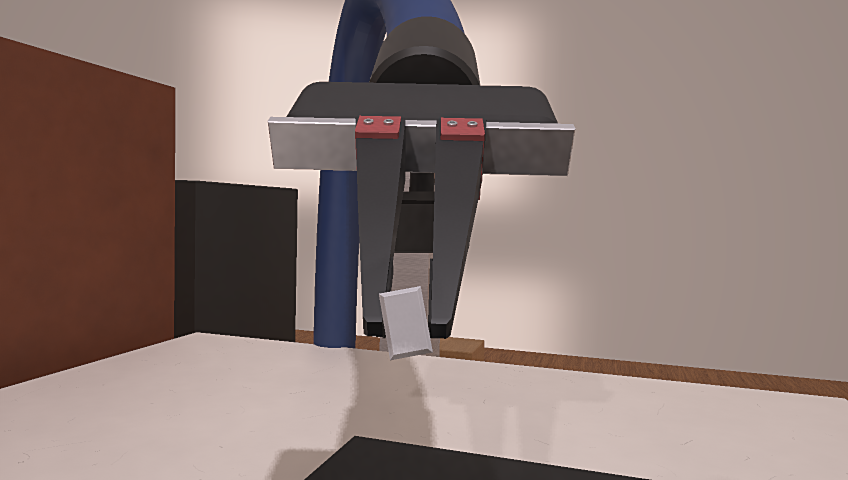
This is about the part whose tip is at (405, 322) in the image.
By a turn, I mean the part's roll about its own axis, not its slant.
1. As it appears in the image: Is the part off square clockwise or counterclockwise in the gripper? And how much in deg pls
counterclockwise, 12.1°

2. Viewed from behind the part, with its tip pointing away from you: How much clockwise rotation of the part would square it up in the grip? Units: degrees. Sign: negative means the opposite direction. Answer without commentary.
-12.1

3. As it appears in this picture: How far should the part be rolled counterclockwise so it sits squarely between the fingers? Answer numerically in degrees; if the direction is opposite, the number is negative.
-12.1
